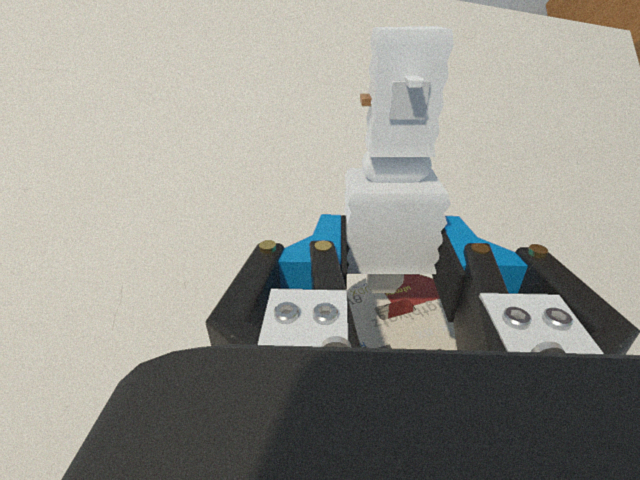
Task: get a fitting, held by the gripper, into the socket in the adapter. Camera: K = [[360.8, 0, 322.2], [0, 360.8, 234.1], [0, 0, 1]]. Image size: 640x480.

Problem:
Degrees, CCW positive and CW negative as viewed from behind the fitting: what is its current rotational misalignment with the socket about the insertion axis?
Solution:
-18.2°
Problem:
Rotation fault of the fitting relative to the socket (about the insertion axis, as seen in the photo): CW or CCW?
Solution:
CW
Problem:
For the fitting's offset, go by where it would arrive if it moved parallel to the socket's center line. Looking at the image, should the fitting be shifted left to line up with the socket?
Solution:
No
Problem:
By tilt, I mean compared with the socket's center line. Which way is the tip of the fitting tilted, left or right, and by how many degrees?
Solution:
Left, 2.1 degrees
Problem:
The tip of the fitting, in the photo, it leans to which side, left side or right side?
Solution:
left
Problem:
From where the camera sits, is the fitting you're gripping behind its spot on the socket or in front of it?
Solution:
Behind
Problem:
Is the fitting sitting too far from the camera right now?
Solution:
Yes
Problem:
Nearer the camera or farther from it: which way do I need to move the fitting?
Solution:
Nearer the camera.
